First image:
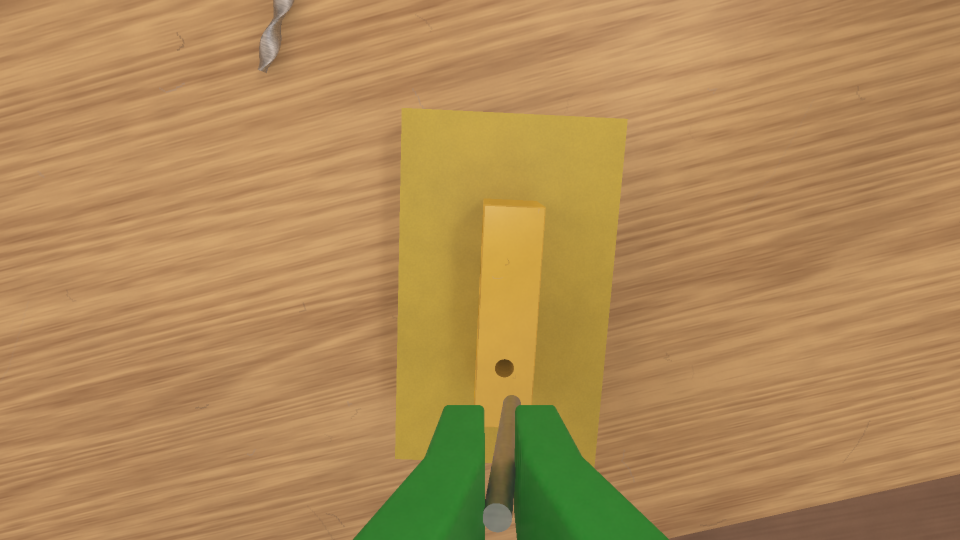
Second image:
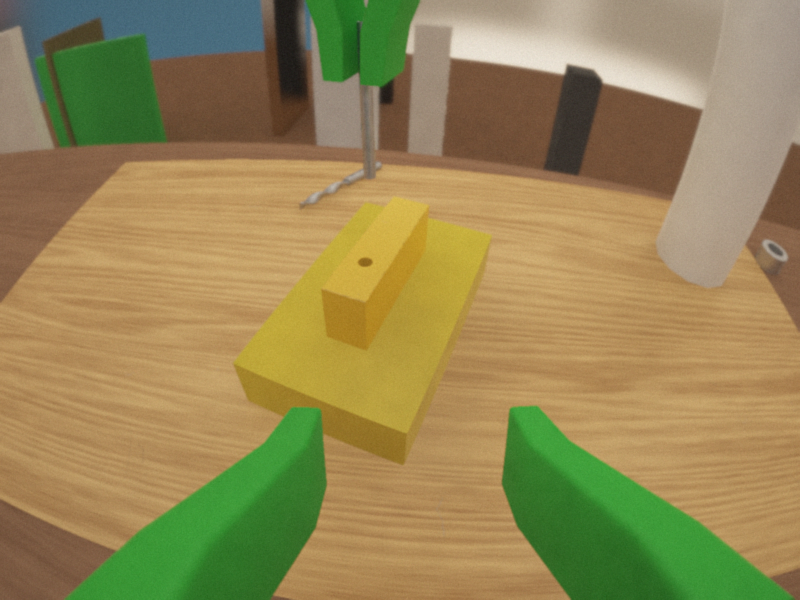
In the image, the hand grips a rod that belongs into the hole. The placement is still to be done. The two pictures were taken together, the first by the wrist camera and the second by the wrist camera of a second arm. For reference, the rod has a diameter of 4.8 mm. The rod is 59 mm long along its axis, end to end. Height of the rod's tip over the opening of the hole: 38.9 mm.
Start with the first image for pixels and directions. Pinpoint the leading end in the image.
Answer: (512, 403)
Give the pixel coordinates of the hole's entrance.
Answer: (504, 368)
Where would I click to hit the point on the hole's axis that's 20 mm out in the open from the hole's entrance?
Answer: (507, 392)
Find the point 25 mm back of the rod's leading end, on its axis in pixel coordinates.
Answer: (507, 438)
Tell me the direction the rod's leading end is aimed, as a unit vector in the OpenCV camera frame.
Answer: [0.10, -0.07, 0.99]
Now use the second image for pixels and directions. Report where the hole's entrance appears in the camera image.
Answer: (365, 262)
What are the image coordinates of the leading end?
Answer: (370, 177)
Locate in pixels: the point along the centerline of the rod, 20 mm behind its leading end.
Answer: (367, 127)
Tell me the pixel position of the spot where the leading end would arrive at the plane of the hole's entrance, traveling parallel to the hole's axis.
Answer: (370, 255)
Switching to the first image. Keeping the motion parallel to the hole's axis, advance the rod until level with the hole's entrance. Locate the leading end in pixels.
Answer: (505, 354)
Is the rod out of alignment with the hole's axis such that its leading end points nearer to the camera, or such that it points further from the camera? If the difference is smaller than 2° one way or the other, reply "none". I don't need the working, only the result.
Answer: further
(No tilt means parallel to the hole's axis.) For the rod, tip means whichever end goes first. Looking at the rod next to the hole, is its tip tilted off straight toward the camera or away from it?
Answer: Its tip is tilted off away from the camera.
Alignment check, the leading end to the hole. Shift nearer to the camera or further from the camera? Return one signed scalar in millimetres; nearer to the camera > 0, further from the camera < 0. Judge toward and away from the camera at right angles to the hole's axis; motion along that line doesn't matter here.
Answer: -5
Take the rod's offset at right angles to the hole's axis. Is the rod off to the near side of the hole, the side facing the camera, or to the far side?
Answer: near
